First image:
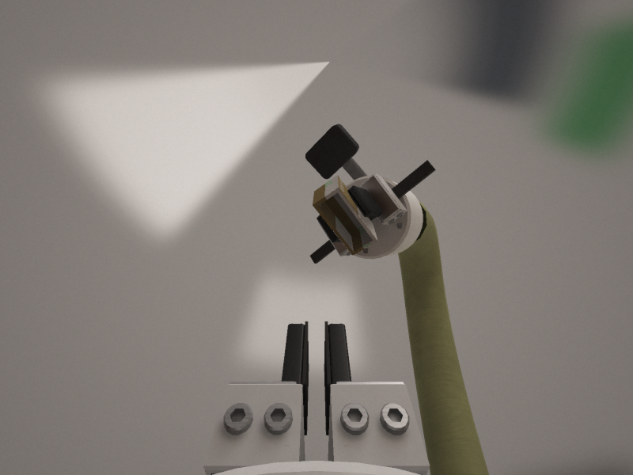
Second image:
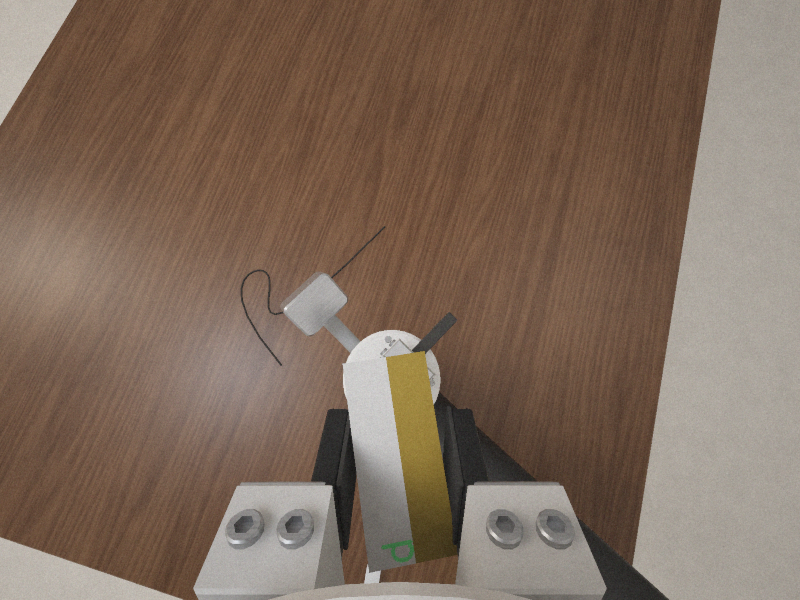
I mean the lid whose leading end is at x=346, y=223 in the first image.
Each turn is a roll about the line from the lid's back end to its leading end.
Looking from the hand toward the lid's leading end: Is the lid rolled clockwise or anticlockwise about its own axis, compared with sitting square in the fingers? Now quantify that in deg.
anticlockwise, 9°
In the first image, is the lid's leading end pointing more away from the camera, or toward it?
toward
